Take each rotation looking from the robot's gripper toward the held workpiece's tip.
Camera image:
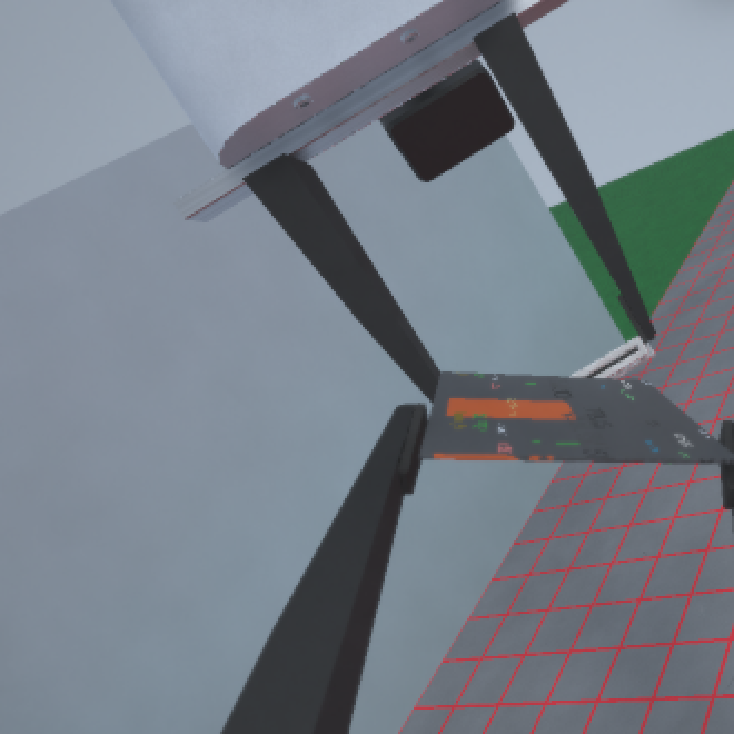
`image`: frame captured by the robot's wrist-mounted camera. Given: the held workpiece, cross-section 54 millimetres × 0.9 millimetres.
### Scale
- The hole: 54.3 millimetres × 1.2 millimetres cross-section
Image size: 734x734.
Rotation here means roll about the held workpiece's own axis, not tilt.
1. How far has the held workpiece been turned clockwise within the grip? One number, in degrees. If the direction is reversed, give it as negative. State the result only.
0
